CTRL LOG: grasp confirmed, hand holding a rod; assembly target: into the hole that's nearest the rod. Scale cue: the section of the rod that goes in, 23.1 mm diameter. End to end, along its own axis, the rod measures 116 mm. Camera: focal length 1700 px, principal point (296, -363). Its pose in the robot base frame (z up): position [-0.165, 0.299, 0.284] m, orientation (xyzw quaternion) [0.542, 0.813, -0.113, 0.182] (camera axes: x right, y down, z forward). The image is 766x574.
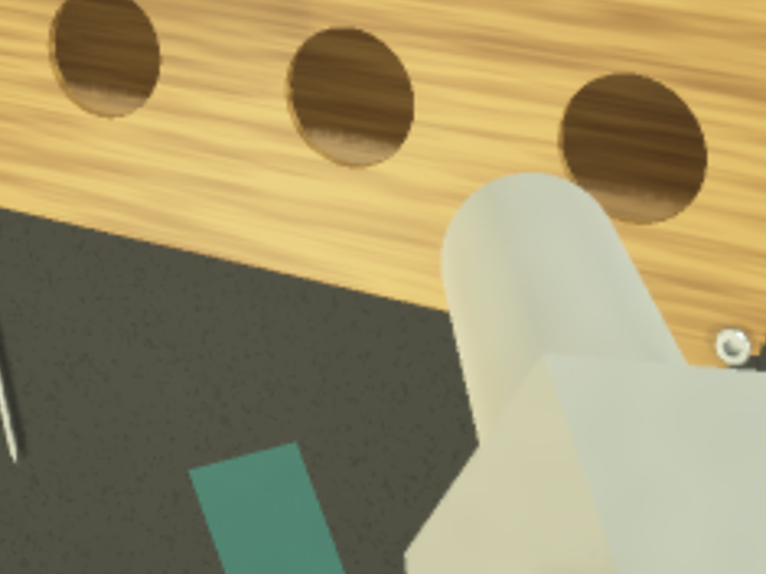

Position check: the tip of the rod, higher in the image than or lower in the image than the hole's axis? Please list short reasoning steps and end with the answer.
Tip at (528, 257), hole at (631, 148)
Gap along the axis ≈ 53.1 mm
Pushed straight in, it lands at (628, 141)
Its miss has a component of 7.1 px toward the top of the picture
Scale that way ≈ 6.32 px/mm
Offset = 7.1 / 6.32 = 1.1 mm
Answer: Higher
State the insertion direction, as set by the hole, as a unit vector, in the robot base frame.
[0.00, 0.00, -1.00]
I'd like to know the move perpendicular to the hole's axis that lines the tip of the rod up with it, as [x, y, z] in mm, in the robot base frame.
[0.9, 0.8, 0.0]
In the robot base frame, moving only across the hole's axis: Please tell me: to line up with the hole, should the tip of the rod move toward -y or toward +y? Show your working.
Move to the right ≈ 0.4 mm, along [-0.38, 0.92, 0.00]
Move toward the bottom of the picture ≈ 1.1 mm, along [0.92, 0.38, 0.00]
y: 0.4 × 0.92 + 1.1 × 0.38 = 0.8 mm
Answer: +y
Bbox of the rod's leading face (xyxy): [452, 181, 605, 334]
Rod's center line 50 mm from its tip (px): (597, 440)
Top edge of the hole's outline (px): (631, 73)
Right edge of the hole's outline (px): (707, 159)
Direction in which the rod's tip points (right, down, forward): [0.00, 0.00, 1.00]
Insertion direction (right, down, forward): [0.42, -0.01, 0.91]
